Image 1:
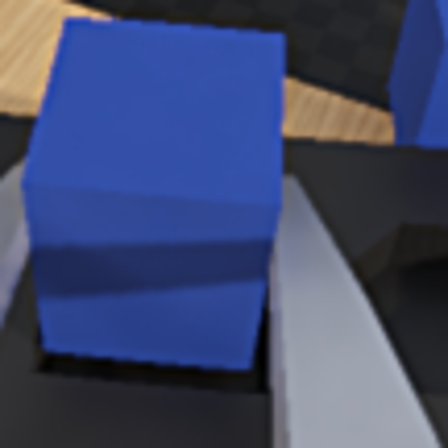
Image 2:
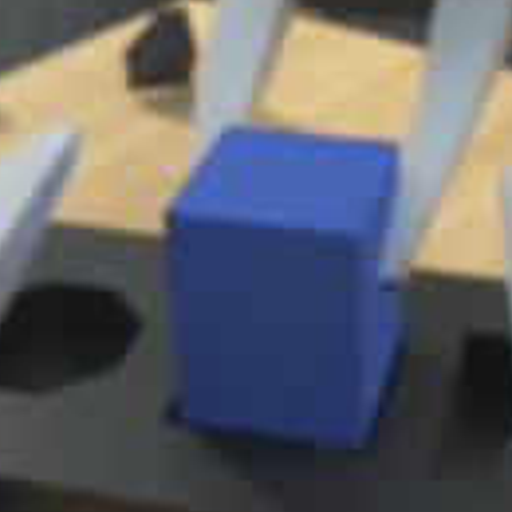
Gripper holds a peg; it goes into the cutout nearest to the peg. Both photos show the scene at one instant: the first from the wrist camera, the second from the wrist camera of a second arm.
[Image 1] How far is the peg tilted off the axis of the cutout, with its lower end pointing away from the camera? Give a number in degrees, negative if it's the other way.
0
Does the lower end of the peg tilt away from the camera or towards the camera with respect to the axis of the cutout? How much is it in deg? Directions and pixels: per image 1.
0 degrees
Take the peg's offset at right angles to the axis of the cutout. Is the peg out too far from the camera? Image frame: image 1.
Yes
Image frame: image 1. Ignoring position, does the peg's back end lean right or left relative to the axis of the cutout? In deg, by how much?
Right, 1 degree
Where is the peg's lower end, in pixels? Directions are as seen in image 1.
[156, 277]
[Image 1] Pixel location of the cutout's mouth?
[160, 286]
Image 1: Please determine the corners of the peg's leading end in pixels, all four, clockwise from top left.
[75, 194], [256, 210], [249, 370], [44, 350]
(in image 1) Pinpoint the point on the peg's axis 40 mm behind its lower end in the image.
[162, 125]
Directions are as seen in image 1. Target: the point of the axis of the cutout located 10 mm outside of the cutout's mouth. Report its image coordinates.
[161, 253]
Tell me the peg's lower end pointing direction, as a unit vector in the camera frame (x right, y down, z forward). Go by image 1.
[-0.06, 0.71, 0.71]
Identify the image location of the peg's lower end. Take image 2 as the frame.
[294, 375]
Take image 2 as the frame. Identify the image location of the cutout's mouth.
[292, 371]
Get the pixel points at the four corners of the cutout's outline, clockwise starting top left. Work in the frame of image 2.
[230, 303], [407, 328], [367, 453], [165, 419]
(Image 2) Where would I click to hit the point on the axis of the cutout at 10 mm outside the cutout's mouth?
[291, 329]
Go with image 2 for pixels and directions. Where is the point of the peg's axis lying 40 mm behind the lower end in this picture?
[288, 198]
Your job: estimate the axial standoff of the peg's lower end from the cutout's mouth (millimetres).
0.4 mm
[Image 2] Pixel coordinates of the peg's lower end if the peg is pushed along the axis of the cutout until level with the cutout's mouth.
[294, 376]
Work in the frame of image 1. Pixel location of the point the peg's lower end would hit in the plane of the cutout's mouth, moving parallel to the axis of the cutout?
[156, 278]
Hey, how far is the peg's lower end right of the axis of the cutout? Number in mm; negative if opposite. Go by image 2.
0.4
